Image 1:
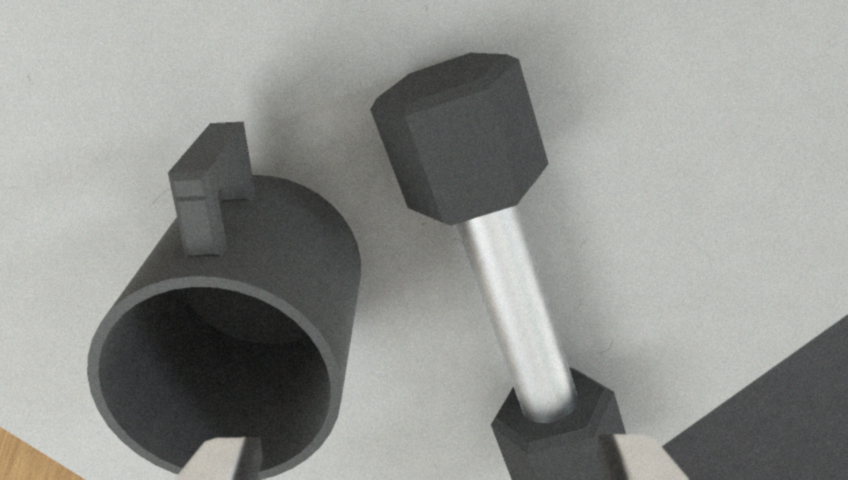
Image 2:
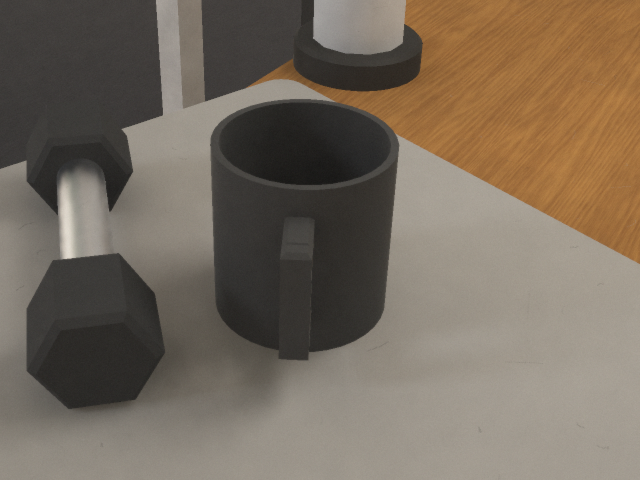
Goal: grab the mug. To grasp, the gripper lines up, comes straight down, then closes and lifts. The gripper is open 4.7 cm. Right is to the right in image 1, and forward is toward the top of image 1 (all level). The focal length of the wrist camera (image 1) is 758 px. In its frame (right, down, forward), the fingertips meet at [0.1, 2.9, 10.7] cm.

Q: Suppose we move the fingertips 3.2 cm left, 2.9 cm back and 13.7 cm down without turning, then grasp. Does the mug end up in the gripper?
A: No.

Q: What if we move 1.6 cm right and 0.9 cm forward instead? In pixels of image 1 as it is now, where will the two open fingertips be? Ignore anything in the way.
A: [371, 394] and [718, 391]

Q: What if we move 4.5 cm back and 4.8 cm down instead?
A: [322, 460] and [532, 458]

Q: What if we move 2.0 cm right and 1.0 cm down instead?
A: [406, 404] and [716, 401]

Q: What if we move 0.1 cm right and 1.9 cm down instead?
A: [289, 366] and [577, 364]

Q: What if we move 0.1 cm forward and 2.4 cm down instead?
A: [289, 346] and [567, 343]

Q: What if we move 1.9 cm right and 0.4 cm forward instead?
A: [395, 423] and [736, 420]

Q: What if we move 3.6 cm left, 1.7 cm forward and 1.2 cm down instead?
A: [21, 300] and [345, 297]
